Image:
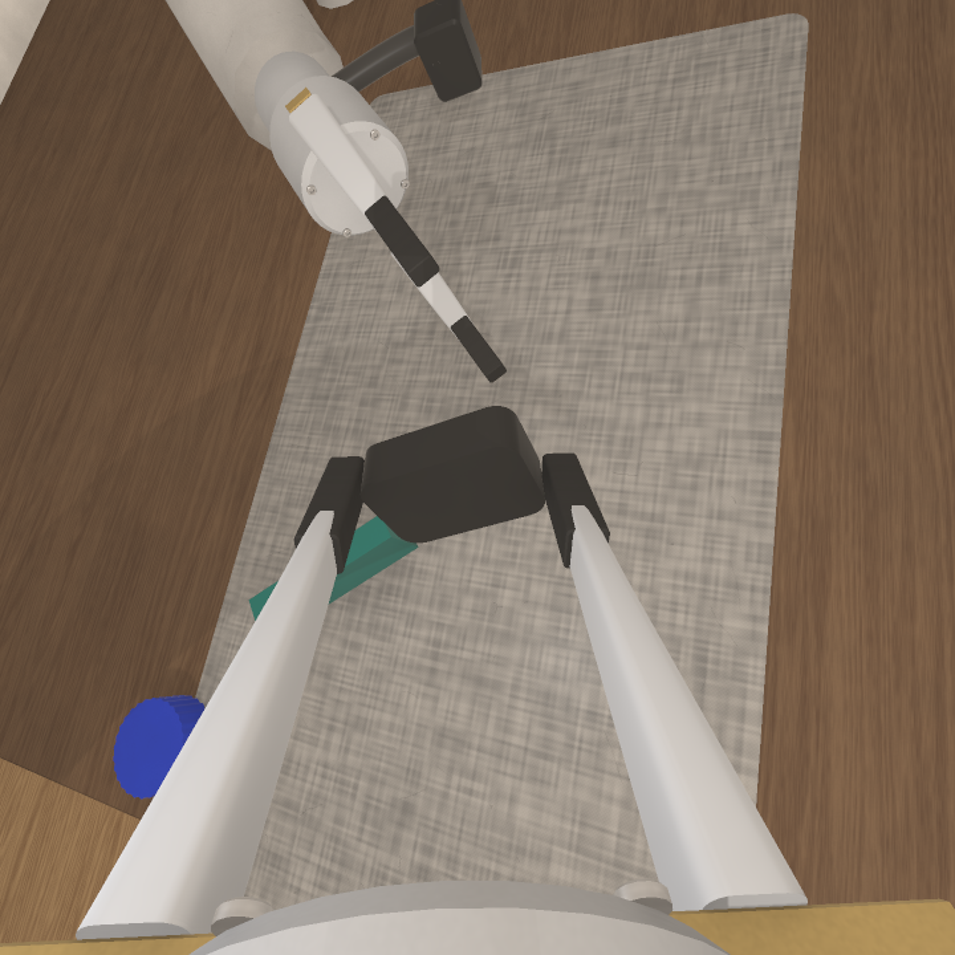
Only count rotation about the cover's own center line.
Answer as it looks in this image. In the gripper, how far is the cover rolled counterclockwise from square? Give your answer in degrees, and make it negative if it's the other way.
+24

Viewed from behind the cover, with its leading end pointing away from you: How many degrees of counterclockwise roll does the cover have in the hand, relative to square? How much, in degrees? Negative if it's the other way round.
+24

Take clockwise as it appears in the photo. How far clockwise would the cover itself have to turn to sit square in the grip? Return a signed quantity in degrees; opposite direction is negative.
+24

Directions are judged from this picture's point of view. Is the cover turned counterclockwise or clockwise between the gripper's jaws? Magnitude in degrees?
24° counterclockwise
